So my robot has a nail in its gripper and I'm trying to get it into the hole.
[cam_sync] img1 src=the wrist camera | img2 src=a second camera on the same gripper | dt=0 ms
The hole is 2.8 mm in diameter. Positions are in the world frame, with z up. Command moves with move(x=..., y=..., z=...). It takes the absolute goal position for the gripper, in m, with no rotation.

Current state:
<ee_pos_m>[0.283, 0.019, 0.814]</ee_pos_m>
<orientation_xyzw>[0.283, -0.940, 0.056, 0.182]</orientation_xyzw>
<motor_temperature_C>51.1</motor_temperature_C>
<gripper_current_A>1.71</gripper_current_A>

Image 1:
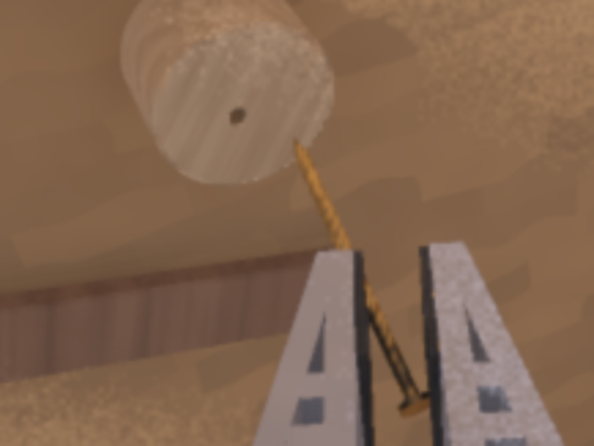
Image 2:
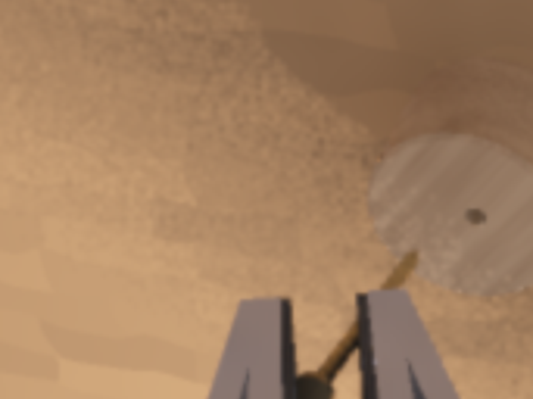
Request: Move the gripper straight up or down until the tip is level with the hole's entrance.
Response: move(x=0.283, y=0.019, z=0.805)
